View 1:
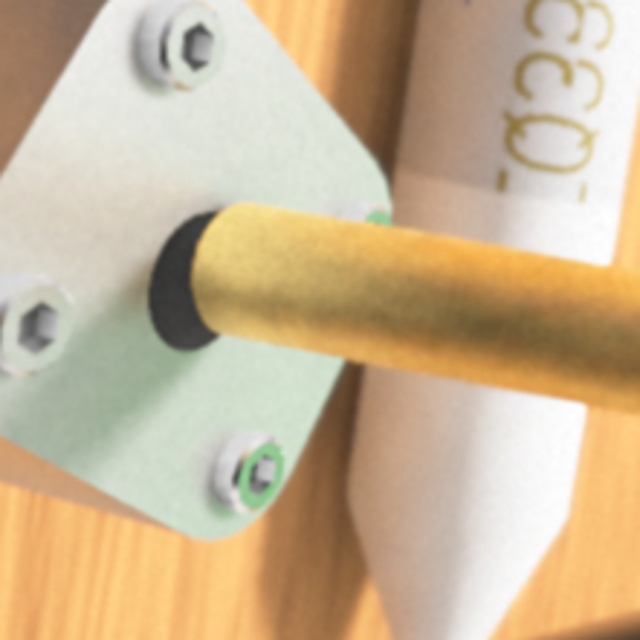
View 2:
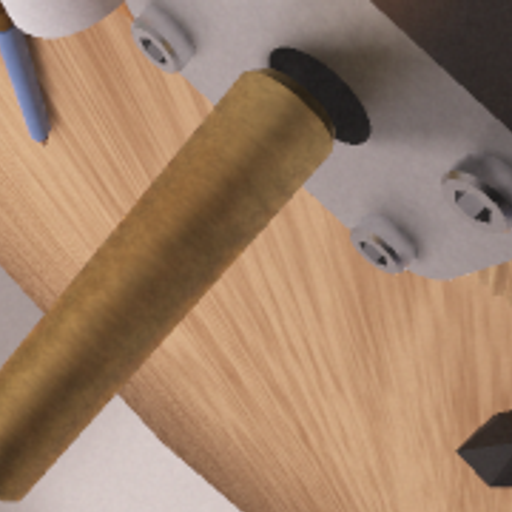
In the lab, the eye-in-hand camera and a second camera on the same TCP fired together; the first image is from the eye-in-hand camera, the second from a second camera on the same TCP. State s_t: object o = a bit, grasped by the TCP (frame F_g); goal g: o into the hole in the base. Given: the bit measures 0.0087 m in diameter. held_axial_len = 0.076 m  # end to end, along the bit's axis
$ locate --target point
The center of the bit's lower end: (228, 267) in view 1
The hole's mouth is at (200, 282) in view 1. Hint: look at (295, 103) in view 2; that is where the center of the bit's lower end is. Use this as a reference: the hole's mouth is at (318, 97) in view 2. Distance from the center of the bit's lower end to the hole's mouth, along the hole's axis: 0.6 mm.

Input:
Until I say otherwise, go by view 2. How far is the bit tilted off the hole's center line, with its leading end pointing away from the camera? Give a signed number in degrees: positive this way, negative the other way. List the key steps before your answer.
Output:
If it were straight, the bit would be seen about 72° from end-on
It's seen about 74° from end-on
Its tail end leans 74 - 72 = 2° farther from the camera, so its leading end points closer to the camera
Answer: -2

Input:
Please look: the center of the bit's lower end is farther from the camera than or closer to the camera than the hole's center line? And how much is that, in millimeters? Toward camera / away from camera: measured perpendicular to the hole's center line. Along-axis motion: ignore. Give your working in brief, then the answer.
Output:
View 2: leading end at (295, 103), hole at (318, 97)
View 1: leading end at (228, 267), hole at (200, 282)
Let g be the gap along the axis, d the offset away from view 2's camera, and s the offset to the right in view 2
s ≈ -0.9 mm
In view 2 it looks 1.1 mm out along the axis: 0.95 g + 0.32 d = 1.1
In view 1 it looks -1.4 mm across the axis (down is positive): -0.95 d - 0.32 s = -1.4
Solving: g = 0.6 mm, d = 1.8 mm
Answer: 1.8 mm farther

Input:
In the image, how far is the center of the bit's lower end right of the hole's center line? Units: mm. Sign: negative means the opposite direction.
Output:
-0.9

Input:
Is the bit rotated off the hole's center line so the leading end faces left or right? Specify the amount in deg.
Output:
1° left
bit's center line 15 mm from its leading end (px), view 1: (437, 305)
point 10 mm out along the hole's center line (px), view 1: (339, 315)
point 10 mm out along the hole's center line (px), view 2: (206, 221)
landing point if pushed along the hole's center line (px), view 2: (301, 95)
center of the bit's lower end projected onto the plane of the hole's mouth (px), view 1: (221, 265)

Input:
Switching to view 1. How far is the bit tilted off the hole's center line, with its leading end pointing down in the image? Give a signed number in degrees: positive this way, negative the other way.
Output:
3

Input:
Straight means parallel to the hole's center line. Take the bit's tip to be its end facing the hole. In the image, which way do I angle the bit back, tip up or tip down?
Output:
Tip up
